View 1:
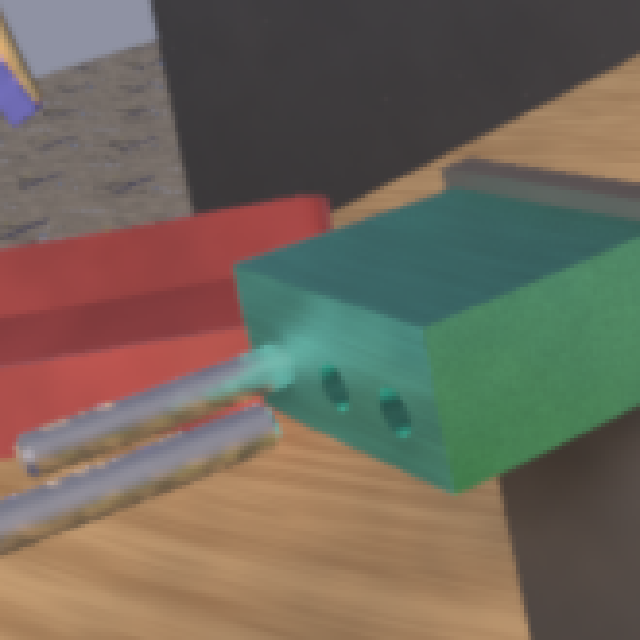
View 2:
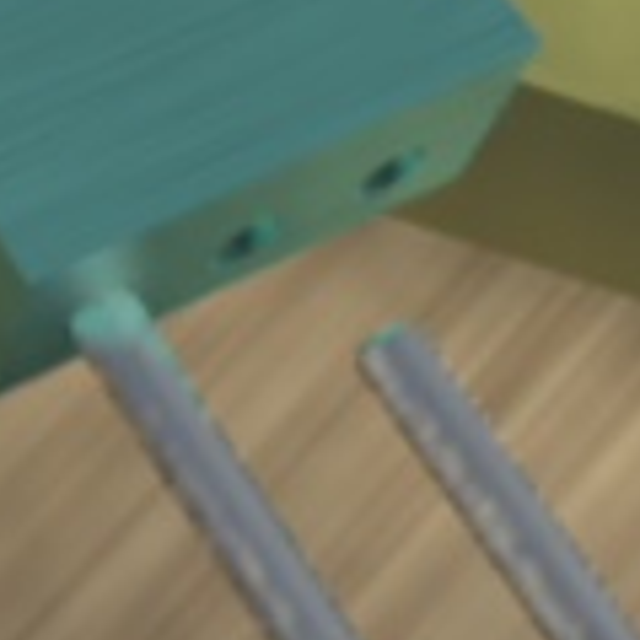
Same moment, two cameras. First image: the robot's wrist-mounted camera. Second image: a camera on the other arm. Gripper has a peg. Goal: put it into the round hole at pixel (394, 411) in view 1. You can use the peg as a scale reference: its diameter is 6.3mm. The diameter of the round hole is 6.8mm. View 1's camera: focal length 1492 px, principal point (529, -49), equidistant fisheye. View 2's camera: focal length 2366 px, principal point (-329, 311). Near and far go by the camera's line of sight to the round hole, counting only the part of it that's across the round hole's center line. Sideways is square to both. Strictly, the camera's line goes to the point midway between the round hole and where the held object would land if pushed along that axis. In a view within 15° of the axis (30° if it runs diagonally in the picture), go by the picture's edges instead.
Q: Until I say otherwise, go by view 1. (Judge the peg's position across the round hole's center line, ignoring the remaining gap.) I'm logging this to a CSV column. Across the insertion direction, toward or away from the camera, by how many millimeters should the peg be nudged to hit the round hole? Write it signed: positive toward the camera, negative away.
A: 8.6
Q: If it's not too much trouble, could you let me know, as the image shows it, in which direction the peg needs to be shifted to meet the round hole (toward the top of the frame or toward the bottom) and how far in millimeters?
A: Toward the bottom of the frame, 4.6 mm
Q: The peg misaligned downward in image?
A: No
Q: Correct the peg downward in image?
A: Yes
